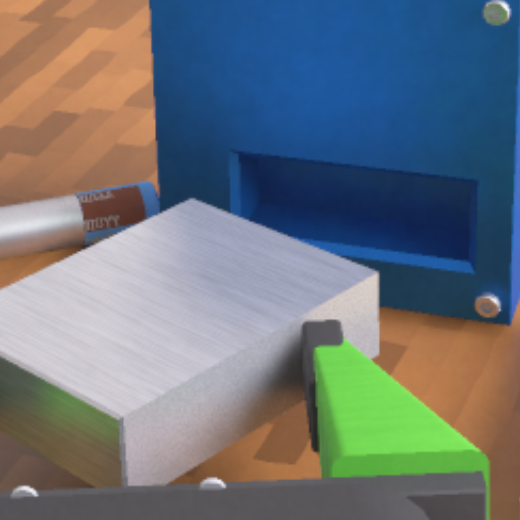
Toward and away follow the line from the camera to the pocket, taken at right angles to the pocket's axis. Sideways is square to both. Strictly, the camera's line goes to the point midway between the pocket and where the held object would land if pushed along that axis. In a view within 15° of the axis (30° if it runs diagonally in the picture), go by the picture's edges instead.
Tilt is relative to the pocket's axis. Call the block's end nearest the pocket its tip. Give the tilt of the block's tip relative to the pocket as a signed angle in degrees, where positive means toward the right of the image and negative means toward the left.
+23°
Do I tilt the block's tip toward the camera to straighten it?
No.
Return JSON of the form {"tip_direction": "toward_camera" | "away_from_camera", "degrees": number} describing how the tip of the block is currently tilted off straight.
{"tip_direction": "toward_camera", "degrees": 11}
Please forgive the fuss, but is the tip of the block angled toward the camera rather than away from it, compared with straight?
Yes
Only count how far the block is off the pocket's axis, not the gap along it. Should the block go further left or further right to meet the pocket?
right
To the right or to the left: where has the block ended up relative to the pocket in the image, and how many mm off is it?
To the left, 7 mm
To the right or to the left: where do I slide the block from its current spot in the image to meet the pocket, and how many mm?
To the right, 7 mm
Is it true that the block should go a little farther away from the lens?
No
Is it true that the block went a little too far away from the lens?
Yes
